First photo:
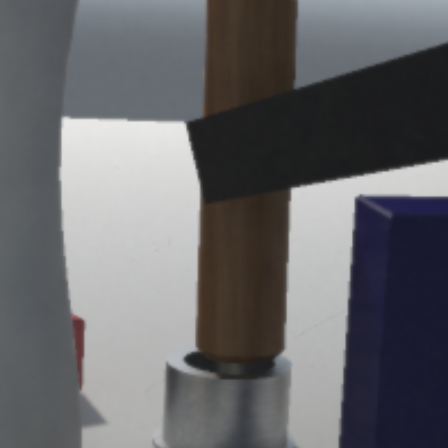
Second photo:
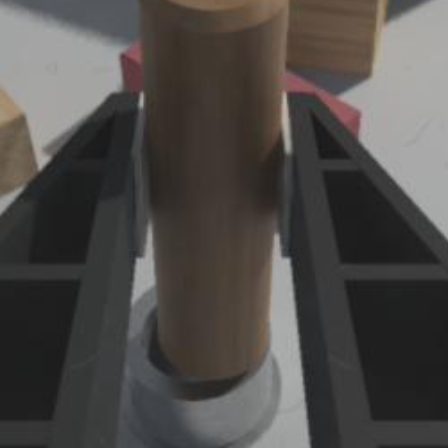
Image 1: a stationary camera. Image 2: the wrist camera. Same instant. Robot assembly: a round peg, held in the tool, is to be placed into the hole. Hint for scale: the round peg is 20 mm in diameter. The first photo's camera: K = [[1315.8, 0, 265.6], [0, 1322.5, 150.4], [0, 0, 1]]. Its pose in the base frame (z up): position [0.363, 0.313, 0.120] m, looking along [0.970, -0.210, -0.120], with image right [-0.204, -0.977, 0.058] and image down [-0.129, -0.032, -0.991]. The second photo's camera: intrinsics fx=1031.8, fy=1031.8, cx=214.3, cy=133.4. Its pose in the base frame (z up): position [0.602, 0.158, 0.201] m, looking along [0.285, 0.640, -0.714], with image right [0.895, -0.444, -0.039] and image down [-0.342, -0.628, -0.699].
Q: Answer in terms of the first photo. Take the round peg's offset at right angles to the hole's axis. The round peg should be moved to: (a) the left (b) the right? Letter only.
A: a

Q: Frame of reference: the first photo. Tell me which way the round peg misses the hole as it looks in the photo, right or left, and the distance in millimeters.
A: Right, 2 millimeters

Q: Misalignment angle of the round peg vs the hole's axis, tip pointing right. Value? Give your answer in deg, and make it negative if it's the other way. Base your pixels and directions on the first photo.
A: +1

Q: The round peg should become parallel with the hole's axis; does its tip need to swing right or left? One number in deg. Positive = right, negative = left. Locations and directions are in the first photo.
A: -1

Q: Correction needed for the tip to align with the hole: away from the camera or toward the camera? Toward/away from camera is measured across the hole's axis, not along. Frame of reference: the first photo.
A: Toward

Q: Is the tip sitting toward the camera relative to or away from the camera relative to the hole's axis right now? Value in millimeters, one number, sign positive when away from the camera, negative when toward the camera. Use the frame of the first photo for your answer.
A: +3

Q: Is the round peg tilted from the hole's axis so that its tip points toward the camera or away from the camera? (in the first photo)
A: Toward

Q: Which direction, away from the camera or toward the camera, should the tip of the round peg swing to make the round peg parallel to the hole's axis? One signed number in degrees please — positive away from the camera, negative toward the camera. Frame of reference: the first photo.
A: +3
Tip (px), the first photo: x=239, y=355
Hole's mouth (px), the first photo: x=229, y=360
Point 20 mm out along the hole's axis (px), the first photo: x=234, y=271
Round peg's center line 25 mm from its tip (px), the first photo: x=243, y=243
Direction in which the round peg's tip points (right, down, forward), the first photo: [-0.04, 1.00, 0.07]
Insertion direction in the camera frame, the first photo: [-0.06, 0.99, 0.12]
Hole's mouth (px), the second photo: x=196, y=333
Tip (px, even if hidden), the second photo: x=213, y=338
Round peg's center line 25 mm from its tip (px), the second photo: x=213, y=251
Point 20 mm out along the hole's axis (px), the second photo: x=189, y=268
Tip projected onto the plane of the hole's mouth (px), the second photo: x=213, y=340
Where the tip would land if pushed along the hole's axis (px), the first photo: x=239, y=358
